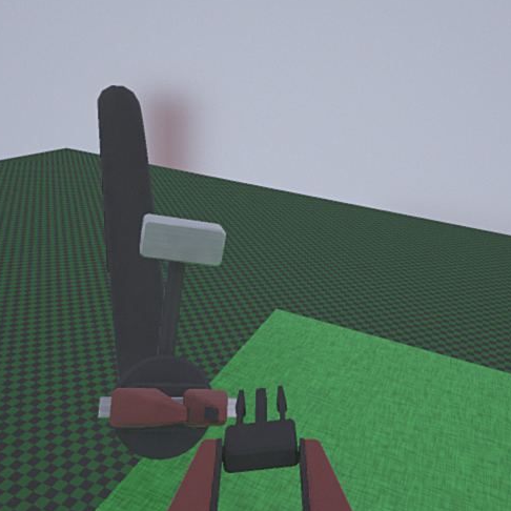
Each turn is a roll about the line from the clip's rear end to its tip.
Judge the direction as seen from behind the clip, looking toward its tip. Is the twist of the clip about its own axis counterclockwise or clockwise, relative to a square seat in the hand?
counterclockwise

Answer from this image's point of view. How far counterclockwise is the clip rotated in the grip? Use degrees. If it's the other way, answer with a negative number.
6.9

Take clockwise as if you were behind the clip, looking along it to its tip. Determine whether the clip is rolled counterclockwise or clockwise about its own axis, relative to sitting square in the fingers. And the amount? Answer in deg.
counterclockwise, 6.9°

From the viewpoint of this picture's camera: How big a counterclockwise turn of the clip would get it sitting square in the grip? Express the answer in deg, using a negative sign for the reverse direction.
-6.9
